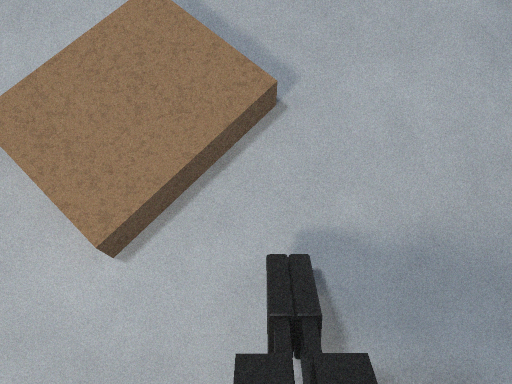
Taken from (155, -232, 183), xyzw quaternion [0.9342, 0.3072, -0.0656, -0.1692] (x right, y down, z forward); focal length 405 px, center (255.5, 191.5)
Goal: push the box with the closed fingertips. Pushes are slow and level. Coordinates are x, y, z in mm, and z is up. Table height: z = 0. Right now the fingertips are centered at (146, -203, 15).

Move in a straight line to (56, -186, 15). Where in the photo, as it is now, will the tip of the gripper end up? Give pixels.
(152, 131)

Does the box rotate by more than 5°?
No

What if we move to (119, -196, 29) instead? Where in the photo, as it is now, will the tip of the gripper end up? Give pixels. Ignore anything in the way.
(245, 212)

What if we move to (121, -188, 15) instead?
(258, 211)

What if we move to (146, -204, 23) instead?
(287, 272)

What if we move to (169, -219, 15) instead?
(311, 342)
